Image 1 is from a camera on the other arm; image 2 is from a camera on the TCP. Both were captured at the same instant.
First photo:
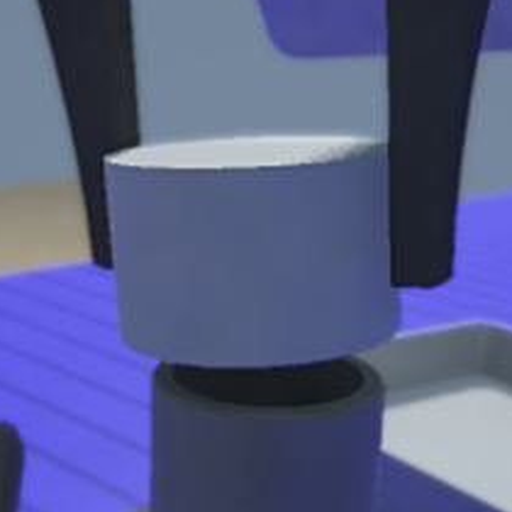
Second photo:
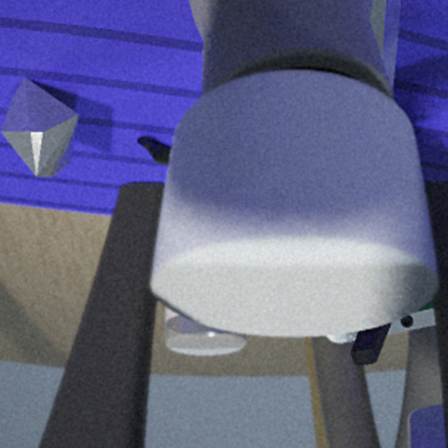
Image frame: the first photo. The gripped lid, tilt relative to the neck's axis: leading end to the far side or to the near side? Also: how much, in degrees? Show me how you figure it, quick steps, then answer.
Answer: Leading end at [261, 328]
20 mm back along its center line: [253, 174]
If it were straight, that would be at [266, 175]
The difference has a component of 0.9 px to the far side
At about 1.24 px/mm, that's 0.9 / 1.24 = 0.7 mm
Its tail end leans asin(0.7 / 20) = 2° that way, so its leading end points to the near side
Final answer: near side, 2 deg
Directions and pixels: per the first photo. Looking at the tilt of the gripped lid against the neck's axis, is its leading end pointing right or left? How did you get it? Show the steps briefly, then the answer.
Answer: Leading end at [261, 328]
20 mm back along its center line: [253, 174]
If it were straight, that would be at [266, 175]
The difference has a component of 13.1 px left
At about 7.96 px/mm, that's 13.1 / 7.96 = 1.6 mm
Its tail end leans asin(1.6 / 20) = 5° that way, so its leading end points right
Final answer: right
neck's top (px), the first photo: [268, 373]
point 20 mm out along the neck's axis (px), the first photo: [274, 224]
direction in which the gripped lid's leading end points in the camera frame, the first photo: [0.04, 0.95, 0.30]
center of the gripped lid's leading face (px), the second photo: [294, 155]
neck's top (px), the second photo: [298, 124]
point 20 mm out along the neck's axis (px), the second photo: [312, 236]
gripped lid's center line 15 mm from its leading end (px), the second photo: [294, 244]
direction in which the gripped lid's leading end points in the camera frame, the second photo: [0.00, -0.82, 0.57]
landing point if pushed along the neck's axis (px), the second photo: [290, 125]
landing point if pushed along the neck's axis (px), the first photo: [259, 372]
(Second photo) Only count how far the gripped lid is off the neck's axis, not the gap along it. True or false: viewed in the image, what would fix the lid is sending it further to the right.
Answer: True
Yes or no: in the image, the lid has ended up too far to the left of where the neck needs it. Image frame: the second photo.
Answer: Yes
